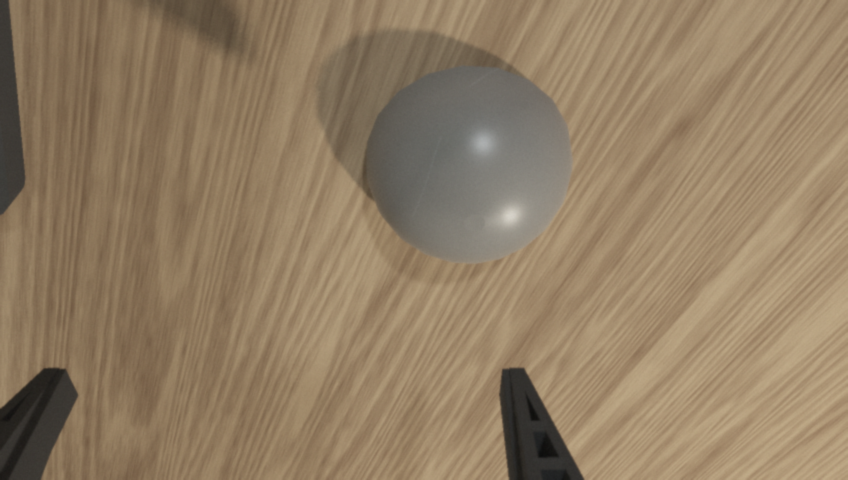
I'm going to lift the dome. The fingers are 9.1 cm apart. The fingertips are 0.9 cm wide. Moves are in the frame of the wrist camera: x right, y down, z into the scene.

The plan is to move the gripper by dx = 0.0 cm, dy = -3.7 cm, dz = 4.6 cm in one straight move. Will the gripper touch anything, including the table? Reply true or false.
true
